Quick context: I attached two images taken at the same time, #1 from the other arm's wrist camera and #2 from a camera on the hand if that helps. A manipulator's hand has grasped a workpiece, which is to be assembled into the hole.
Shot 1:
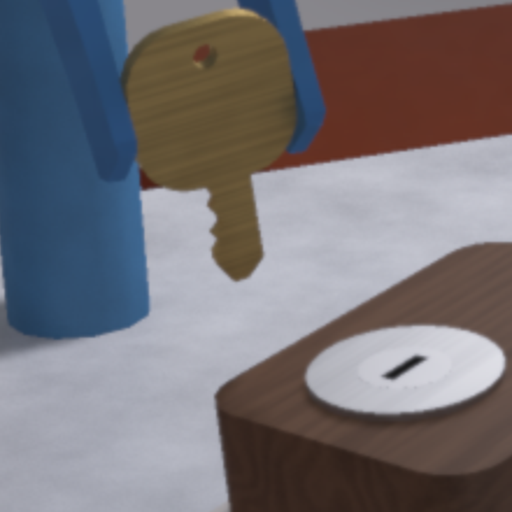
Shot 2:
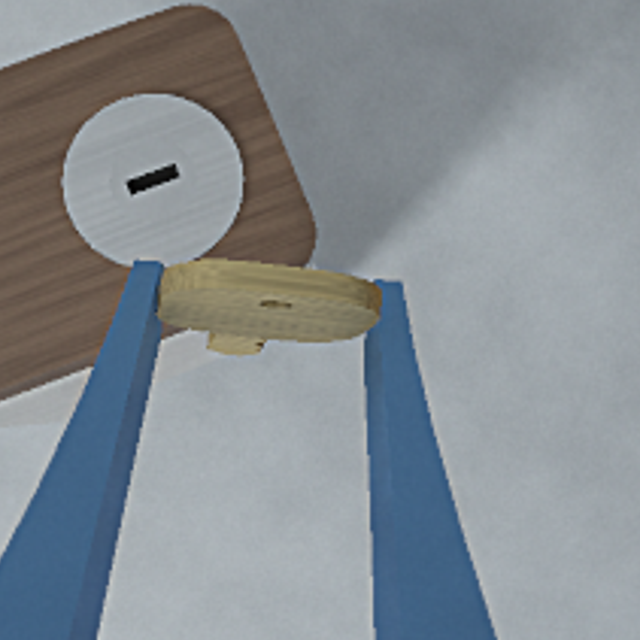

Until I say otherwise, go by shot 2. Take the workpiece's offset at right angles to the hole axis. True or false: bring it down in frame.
False

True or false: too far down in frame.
True

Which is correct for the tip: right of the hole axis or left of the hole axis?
Right

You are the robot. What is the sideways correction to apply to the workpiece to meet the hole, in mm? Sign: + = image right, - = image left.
-13.2 mm

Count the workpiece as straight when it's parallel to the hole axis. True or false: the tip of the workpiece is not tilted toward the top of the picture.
True

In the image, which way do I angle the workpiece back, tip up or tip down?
Tip up

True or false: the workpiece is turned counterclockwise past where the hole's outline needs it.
False

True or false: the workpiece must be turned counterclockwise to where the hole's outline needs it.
True
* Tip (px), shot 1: [239, 277]
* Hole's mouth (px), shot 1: [404, 367]
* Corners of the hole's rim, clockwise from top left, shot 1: [379, 377], [415, 354], [429, 358], [393, 380]
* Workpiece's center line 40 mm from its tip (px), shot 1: [202, 56]
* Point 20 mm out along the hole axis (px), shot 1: [392, 250]
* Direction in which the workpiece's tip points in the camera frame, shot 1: [0.15, 0.88, 0.44]
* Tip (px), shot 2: [233, 347]
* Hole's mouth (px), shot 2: [152, 179]
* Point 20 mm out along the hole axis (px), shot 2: [150, 147]
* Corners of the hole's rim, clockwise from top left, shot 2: [125, 181], [175, 163], [180, 177], [130, 195]
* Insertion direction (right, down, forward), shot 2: [-0.05, 0.11, 0.99]
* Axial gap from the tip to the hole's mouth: 9.8 mm
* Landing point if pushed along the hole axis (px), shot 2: [229, 352]
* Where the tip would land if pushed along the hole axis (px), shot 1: [246, 330]
